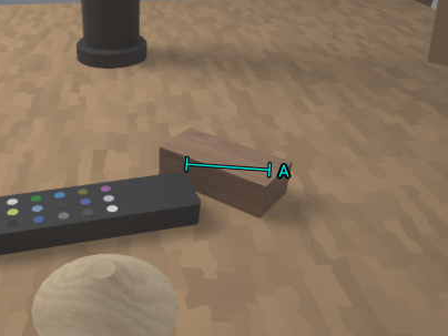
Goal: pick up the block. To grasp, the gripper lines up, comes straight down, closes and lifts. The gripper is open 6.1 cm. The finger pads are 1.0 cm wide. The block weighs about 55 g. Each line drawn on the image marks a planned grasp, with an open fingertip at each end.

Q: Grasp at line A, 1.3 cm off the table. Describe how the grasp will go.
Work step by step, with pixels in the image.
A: Open fingertips: (186, 164) and (269, 169)
Way in: a finger hits the block at (186, 151).
Answer: A finger hits the block on the way in.
